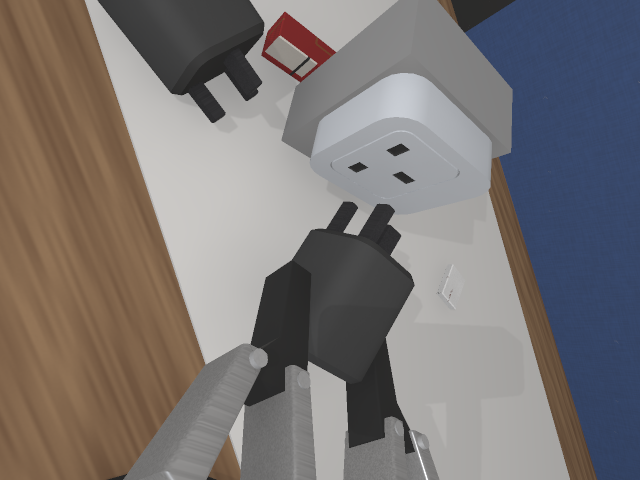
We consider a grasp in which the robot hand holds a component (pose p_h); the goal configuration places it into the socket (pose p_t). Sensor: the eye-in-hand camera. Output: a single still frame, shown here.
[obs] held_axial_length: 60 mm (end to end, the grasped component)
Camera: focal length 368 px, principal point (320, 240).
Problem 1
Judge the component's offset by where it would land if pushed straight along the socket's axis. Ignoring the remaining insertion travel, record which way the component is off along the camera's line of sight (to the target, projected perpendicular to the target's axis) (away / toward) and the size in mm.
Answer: Away, 1.4 mm

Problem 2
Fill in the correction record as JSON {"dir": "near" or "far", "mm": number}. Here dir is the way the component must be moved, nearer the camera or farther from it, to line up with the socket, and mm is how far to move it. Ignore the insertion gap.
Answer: {"dir": "near", "mm": 1.4}

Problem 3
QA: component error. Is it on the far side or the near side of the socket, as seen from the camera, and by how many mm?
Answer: Far side, 1.4 mm

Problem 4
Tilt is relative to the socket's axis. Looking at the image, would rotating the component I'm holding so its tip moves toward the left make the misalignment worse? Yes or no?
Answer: No

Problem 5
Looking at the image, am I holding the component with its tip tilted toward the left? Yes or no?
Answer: No

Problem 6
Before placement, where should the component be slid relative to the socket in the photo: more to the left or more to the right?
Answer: It should be slid more to the right.

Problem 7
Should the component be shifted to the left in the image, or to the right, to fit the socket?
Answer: It should be shifted to the right.

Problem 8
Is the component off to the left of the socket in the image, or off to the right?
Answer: It's off to the left.

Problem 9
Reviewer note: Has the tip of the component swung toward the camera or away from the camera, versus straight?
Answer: The tip has swung 4° toward the camera.

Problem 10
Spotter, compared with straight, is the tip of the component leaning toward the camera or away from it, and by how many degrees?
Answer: Toward the camera, 4°
